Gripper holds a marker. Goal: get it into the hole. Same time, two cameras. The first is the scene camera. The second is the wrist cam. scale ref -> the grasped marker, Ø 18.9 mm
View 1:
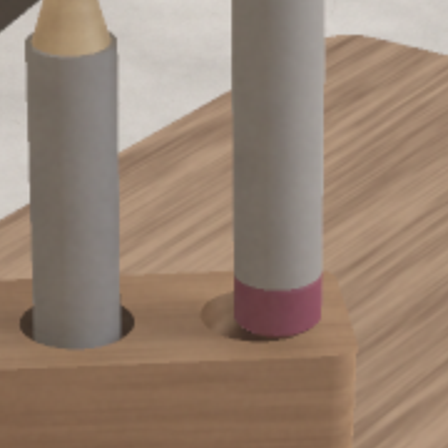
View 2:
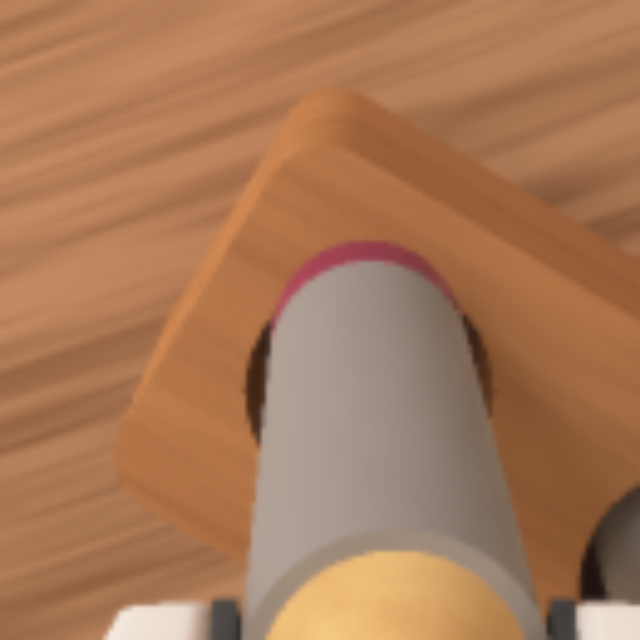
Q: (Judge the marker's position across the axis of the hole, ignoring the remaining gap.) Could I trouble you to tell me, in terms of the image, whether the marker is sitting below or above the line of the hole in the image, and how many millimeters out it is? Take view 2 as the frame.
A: Above, 6.7 mm
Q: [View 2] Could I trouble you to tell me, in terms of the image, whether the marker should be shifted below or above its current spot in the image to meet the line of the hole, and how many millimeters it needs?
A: Below, 6.7 mm
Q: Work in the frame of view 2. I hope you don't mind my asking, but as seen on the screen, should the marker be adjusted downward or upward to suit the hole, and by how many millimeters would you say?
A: Downward, 6.7 mm
